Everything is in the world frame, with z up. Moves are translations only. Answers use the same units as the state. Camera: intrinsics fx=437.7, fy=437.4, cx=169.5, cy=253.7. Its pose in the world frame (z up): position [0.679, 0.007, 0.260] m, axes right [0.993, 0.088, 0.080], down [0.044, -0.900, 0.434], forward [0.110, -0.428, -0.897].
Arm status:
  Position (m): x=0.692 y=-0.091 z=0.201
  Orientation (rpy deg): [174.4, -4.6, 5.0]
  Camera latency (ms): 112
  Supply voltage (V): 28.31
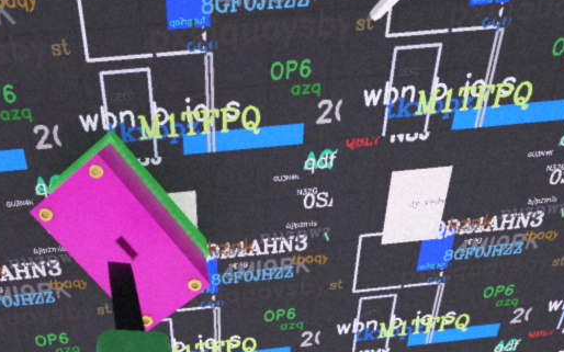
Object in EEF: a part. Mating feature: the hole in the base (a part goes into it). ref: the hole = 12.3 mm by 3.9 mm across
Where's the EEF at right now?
x=0.692 y=-0.091 z=0.201
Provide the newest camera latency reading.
112 ms
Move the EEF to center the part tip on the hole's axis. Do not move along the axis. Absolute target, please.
x=0.693 y=-0.093 z=0.201
